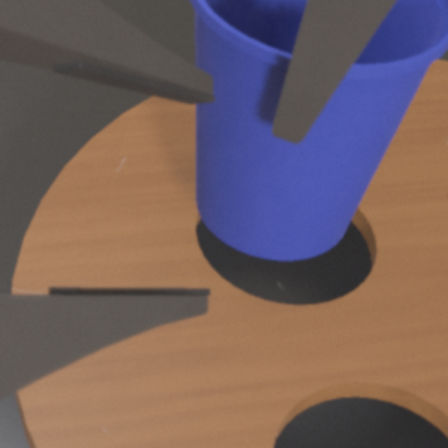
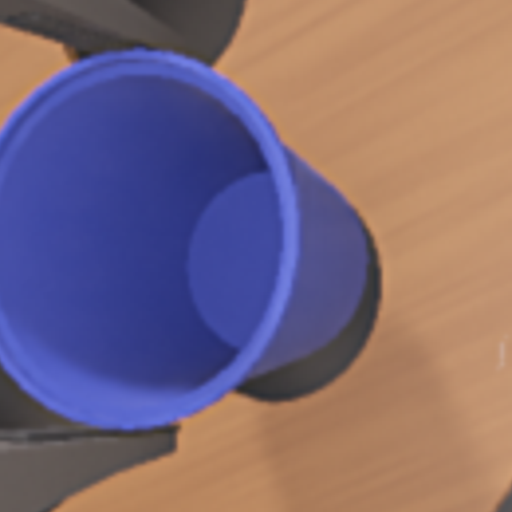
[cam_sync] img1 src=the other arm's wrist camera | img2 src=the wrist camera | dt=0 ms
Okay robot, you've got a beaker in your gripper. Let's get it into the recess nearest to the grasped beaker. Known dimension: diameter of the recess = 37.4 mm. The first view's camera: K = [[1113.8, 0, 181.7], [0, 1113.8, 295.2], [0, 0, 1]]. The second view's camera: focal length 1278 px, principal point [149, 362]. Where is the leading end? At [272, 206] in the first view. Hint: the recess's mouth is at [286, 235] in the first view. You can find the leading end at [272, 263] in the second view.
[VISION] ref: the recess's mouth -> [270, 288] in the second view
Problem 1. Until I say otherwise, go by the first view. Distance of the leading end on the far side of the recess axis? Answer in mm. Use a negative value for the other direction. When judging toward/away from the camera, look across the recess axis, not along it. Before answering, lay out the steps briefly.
The first view: leading end at [272, 206], recess at [286, 235]
The second view: leading end at [272, 263], recess at [270, 288]
Let g be the gap along the axis, d the offset away from the first view's camera, and s the offset to the right in the first view
s ≈ -4.2 mm
In the first view it looks 4.9 mm out along the axis: 0.71 g + 0.7 d + 0.01 s = 4.9
In the second view it looks -3.7 mm across the axis (down is positive): 0.98 d + 0.21 s = -3.7
Solving: g = 9.8 mm, d = -2.9 mm
Final answer: -2.9

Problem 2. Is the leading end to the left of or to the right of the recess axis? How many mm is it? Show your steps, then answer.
Leading end at [272, 206], recess at [286, 235]
Gap along the axis ≈ 9.8 mm
Pushed straight in, it lands at [264, 240]
Its miss has a component of 20.5 px to the left
Scale that way ≈ 4.92 px/mm
Offset = 20.5 / 4.92 = 4.2 mm
Final answer: left, 4.2 mm
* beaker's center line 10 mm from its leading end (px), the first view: [281, 166]
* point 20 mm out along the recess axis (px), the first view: [304, 162]
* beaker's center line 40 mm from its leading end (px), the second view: [153, 245]
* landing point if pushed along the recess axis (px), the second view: [295, 270]
